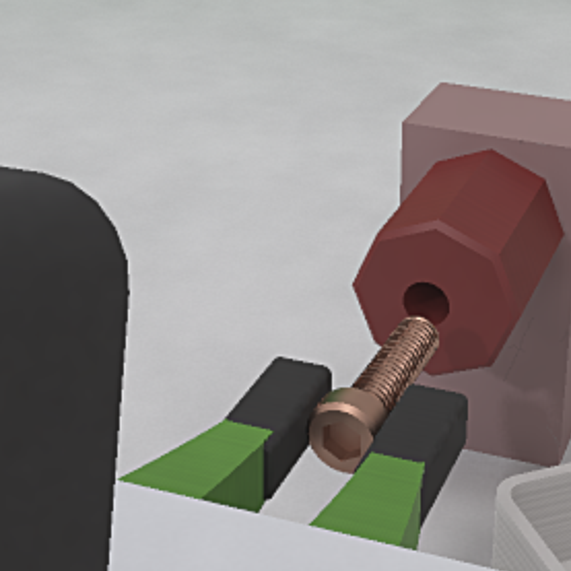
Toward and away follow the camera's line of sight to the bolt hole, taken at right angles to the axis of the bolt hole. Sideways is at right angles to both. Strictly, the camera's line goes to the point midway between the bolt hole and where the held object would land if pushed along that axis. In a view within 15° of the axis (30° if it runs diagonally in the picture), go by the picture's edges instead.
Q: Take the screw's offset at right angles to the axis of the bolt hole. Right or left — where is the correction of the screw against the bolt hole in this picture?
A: Left
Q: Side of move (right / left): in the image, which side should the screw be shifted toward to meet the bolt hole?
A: Left
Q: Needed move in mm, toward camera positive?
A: -3.3 mm
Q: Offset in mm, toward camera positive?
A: 3.3 mm
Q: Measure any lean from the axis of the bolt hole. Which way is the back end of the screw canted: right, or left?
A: It's canted left.
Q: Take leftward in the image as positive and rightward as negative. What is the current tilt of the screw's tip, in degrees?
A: -2°
